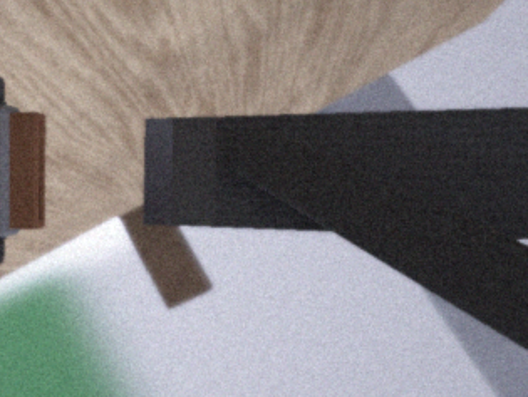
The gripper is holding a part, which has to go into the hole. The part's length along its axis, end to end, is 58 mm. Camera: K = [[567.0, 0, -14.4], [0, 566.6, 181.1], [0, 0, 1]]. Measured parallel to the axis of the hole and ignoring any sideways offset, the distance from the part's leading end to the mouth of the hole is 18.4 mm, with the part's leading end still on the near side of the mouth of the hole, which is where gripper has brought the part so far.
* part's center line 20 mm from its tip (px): [295, 172]
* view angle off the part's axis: 83°

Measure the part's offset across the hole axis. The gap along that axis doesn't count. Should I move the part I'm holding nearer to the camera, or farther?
I should move it farther.

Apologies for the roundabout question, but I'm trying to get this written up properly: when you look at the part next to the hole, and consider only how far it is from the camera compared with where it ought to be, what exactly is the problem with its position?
It's too close to the camera
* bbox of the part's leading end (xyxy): [142, 119, 145, 223]
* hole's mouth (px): [41, 170]

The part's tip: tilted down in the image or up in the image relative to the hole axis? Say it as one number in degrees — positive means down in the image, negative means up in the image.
0
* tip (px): [144, 171]
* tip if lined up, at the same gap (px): [149, 170]
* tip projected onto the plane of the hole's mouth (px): [32, 171]
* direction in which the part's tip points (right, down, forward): [-0.92, -0.01, 0.38]

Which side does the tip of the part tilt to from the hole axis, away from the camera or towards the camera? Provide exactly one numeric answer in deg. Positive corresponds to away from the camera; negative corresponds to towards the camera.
-8

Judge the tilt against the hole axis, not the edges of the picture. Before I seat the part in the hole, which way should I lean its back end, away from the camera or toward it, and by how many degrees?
Toward the camera, by 8 degrees.
